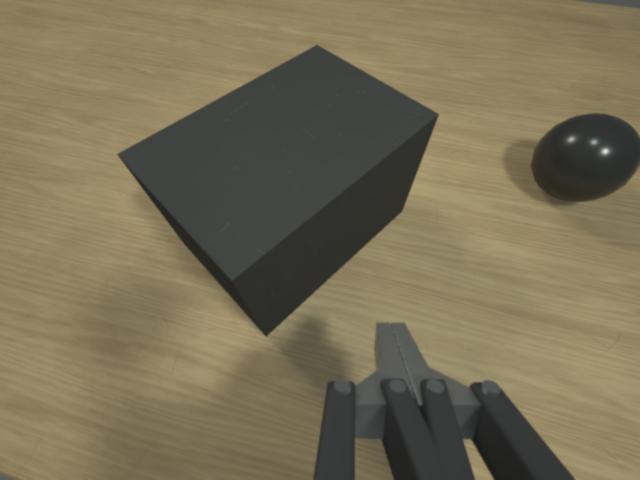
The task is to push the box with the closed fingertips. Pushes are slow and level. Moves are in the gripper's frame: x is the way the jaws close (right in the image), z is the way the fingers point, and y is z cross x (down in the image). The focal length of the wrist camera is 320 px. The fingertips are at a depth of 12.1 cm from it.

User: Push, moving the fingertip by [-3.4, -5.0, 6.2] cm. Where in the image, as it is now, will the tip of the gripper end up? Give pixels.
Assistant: [306, 175]

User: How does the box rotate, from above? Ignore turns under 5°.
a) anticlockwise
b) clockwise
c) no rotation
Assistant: c
